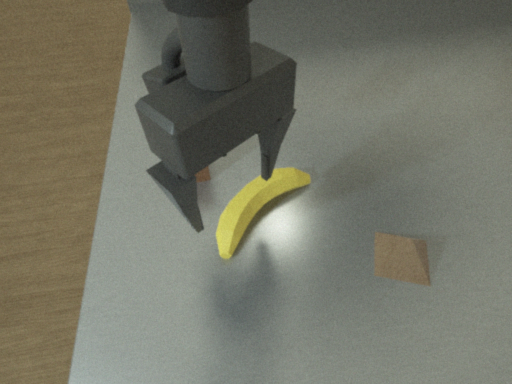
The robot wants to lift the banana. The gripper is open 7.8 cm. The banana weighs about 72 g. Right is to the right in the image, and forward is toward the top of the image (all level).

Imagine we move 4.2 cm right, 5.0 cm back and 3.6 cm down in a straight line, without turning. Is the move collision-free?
Yes
